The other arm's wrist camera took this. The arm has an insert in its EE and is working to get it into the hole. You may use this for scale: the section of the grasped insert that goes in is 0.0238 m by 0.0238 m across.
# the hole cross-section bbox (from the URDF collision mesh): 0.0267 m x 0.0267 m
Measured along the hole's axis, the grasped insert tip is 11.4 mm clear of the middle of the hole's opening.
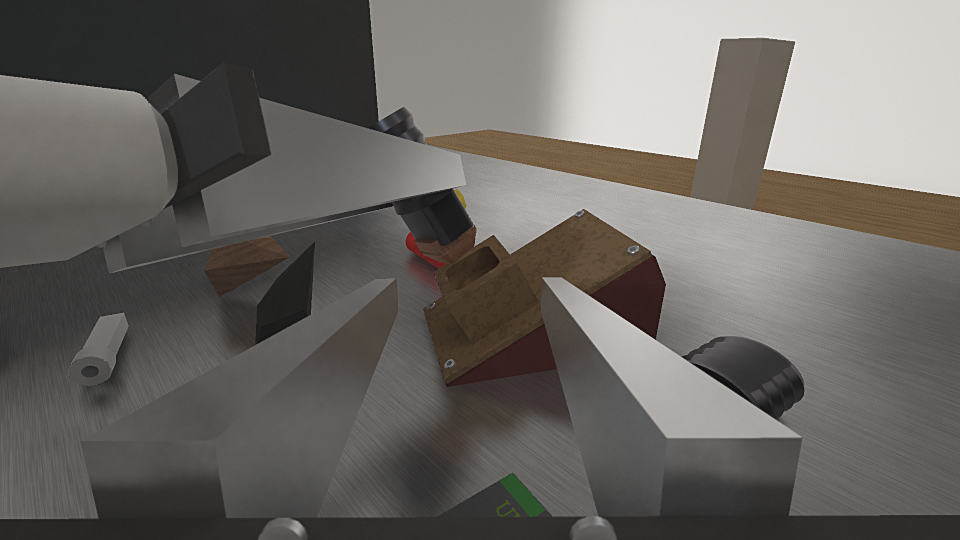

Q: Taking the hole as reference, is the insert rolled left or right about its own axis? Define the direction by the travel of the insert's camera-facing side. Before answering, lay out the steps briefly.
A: Across its leading end, its midline runs from (444, 262) to (468, 244)
Matched to the hole, that would run from (442, 261) to (470, 245)
So it's rolled about 22° right
=> right
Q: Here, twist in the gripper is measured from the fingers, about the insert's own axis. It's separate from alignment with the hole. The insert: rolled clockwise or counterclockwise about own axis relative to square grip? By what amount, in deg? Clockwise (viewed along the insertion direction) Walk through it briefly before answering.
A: Across its leading end, its midline runs from (444, 262) to (468, 244)
Square in the fingers, that would run from (448, 262) to (463, 244)
So it's rolled about 26° clockwise
=> 26° clockwise
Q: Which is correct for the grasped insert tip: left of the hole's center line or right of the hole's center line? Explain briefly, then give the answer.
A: Leading end at (456, 253), hole at (471, 267)
Gap along the axis ≈ 11.4 mm
Pushed straight in, it lands at (467, 270)
Its miss has a component of 5.4 px left
Scale that way ≈ 1.99 px/mm
Offset = 5.4 / 1.99 = 2.7 mm
=> left
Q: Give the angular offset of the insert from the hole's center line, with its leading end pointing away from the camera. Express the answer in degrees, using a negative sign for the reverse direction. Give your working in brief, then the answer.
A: Leading end at (456, 253)
50 mm back along its center line: (401, 163)
If it were straight, that would be at (401, 166)
The difference has a component of 3.0 px away from the camera
At about 0.5 px/mm, that's 3.0 / 0.5 = 6.0 mm
Its rear end leans asin(6.0 / 50) = 7° that way, so its leading end points towards the camera
=> -7
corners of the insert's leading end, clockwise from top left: (437, 261), (460, 243), (476, 245), (451, 264)
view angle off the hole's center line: 62°
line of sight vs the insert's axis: 72°
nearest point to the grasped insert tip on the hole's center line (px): (460, 249)
